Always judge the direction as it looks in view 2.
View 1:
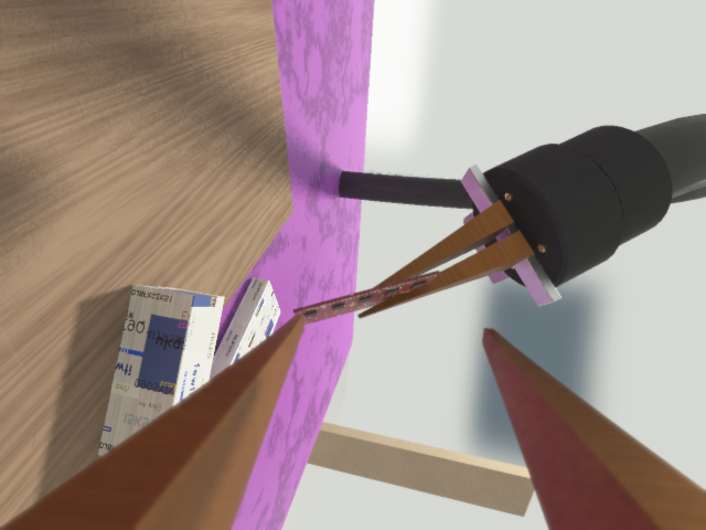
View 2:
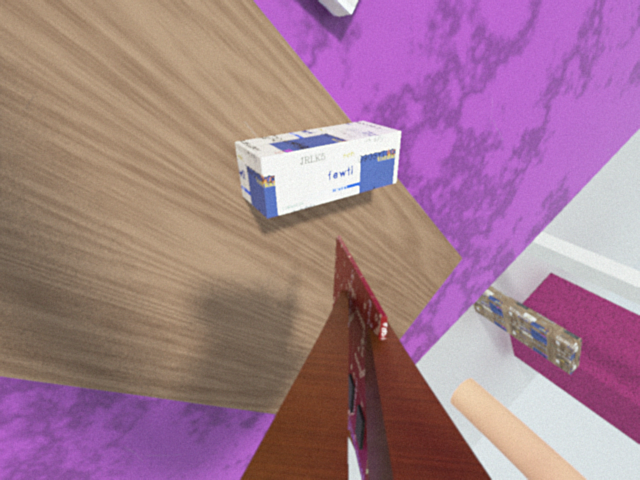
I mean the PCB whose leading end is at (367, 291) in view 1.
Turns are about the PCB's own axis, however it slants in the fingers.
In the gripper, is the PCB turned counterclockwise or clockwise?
Counterclockwise
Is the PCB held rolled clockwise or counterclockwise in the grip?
Counterclockwise
